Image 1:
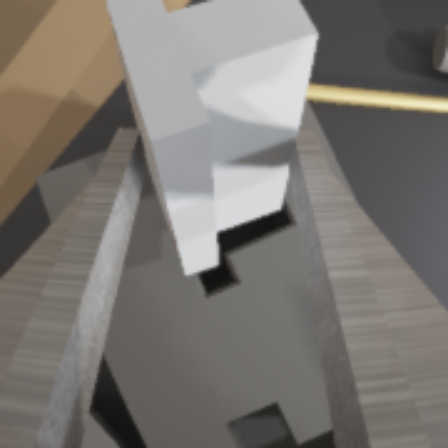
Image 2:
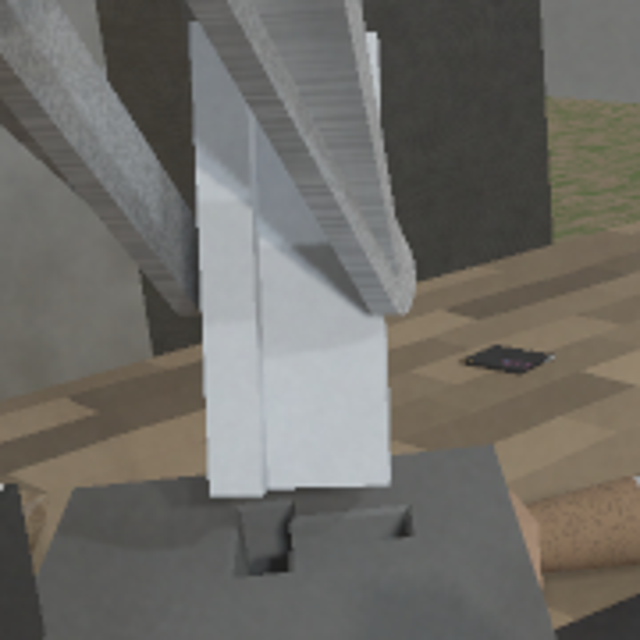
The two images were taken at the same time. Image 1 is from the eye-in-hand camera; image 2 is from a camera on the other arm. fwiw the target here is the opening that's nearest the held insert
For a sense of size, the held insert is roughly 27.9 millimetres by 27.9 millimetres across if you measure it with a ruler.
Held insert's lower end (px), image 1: (220, 207)
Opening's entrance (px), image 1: (234, 224)
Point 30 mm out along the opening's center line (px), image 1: (240, 216)
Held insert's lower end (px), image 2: (306, 483)
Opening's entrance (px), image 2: (321, 529)
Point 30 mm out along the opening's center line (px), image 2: (300, 358)
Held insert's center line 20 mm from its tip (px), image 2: (302, 364)
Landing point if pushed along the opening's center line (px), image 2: (311, 519)
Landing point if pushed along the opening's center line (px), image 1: (220, 209)
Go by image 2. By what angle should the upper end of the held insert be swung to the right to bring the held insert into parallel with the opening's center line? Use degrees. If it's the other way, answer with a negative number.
-5
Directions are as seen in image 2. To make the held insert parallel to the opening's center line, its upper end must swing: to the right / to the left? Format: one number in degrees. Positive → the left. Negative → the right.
5
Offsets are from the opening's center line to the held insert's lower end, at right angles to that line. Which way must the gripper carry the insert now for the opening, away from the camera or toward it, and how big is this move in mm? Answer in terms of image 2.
Toward the camera, 5 mm.
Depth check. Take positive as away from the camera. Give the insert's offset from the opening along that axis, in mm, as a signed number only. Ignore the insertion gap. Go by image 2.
+5
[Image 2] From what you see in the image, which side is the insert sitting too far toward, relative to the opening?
The left
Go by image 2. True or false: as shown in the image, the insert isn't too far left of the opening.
False
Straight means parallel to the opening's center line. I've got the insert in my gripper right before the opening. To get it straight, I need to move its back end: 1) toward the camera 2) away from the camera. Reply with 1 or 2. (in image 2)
1
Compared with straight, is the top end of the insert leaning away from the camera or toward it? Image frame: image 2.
Away
